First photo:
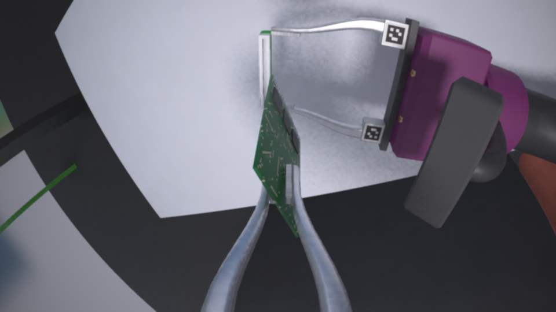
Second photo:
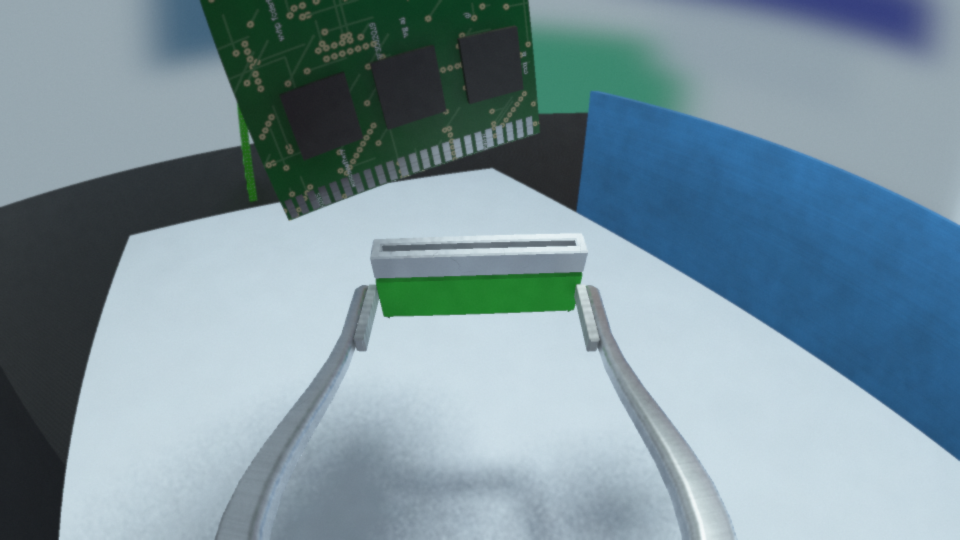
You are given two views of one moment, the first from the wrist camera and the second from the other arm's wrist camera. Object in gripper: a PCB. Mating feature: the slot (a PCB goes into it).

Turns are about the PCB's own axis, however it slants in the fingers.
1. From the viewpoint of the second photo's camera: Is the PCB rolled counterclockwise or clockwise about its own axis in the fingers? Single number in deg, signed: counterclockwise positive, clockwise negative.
21
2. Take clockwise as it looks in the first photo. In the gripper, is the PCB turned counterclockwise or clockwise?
counterclockwise
